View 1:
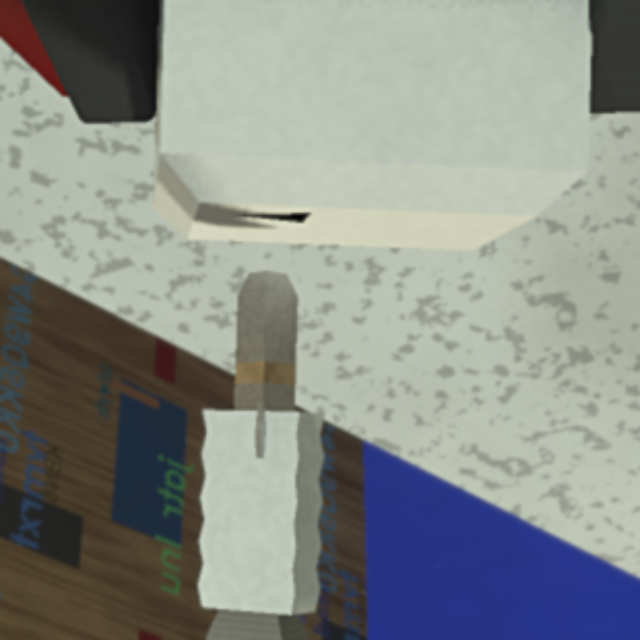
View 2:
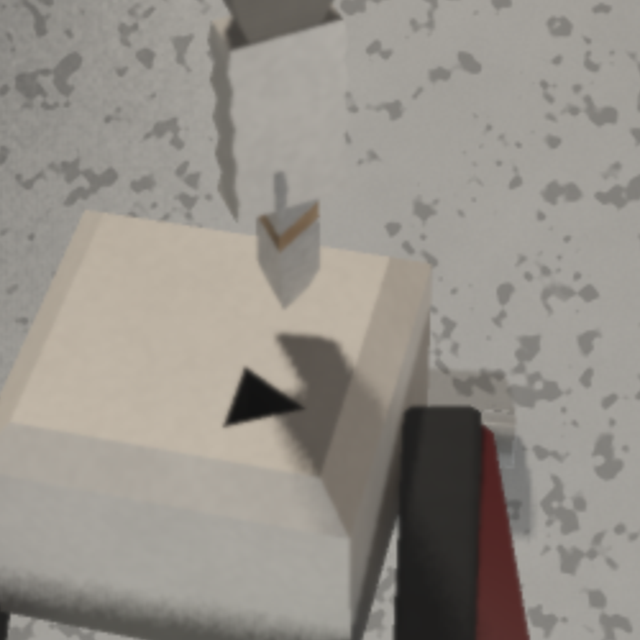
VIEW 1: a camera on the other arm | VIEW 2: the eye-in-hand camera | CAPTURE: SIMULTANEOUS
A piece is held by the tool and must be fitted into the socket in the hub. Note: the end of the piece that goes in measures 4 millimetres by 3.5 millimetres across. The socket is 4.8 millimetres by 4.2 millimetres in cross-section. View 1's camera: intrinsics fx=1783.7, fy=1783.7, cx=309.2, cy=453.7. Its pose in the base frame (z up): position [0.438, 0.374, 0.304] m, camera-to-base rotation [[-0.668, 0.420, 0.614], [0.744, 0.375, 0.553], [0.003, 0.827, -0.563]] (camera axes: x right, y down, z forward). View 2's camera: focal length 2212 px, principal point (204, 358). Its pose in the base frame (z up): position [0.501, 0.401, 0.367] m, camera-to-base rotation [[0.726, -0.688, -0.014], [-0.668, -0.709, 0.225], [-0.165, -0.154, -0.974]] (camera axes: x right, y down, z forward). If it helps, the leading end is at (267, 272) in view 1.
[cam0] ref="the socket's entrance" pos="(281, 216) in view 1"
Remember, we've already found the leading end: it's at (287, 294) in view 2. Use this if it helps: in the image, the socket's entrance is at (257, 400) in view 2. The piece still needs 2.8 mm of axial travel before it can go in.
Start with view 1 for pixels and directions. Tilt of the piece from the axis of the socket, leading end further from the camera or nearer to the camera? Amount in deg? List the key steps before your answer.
If it were straight, the piece would be seen about 85° from end-on
It's seen about 85° from end-on
Its rear end leans 85 - 85 = 0°
So: 0 degrees
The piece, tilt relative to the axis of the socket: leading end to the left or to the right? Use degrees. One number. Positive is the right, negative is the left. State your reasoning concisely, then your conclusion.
Leading end at (267, 272)
20 mm back along its center line: (259, 579)
If it were straight, that would be at (259, 579)
The difference has a component of 0.0 px to the right
At about 15.34 px/mm, that's 0.0 / 15.34 = 0.0 mm
Its rear end leans asin(0.0 / 20) = 0° that way
So: 0
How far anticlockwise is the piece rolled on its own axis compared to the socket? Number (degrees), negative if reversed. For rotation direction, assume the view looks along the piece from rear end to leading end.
37
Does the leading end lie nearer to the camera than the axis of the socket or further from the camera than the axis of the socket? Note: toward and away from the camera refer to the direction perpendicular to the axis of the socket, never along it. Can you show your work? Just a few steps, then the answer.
View 1: leading end at (267, 272), socket at (281, 216)
View 2: leading end at (287, 294), socket at (257, 400)
Let g be the gap along the axis, d the offset away from view 1's camera, and s the offset to the right in view 1
s ≈ -0.8 mm
In view 1 it looks 3.6 mm out along the axis: 0.99 g + 0.12 d = 3.6
In view 2 it looks 6.6 mm out along the axis: 0.67 g + 0.72 d + 0.16 s = 6.6
Solving: g = 2.8 mm, d = 6.7 mm
So: further
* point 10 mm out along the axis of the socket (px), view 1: (277, 379)
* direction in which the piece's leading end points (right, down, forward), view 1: [0.03, -1.00, -0.01]
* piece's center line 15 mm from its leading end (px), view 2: (280, 114)
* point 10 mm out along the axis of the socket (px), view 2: (251, 287)
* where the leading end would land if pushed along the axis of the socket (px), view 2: (288, 325)
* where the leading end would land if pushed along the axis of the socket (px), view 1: (268, 229)
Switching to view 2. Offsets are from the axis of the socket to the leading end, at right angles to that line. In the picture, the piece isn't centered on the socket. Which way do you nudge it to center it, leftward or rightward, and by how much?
Leftward, 2.1 mm
